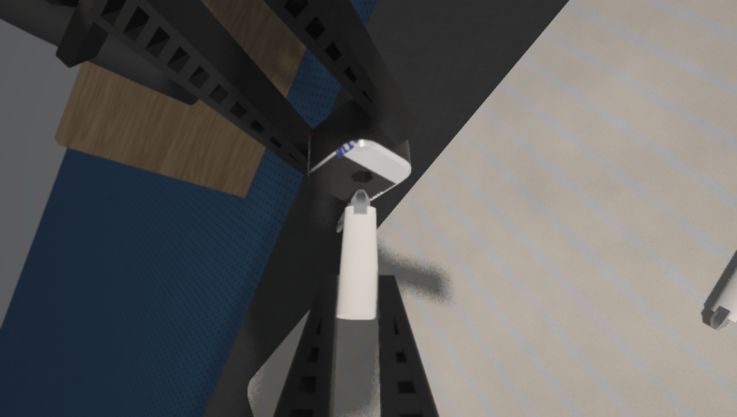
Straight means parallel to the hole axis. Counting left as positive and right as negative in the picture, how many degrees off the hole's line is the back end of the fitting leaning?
3°
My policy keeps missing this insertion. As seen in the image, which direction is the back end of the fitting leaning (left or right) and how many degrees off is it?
Left, 3 degrees
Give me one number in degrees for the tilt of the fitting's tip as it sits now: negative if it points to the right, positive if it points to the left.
-3°
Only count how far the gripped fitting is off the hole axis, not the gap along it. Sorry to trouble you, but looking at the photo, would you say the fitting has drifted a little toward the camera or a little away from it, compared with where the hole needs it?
away
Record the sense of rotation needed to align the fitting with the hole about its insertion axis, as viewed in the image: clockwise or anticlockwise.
clockwise
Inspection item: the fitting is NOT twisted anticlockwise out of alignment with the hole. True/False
False
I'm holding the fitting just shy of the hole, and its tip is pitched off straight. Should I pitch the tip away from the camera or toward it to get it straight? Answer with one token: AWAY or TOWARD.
TOWARD
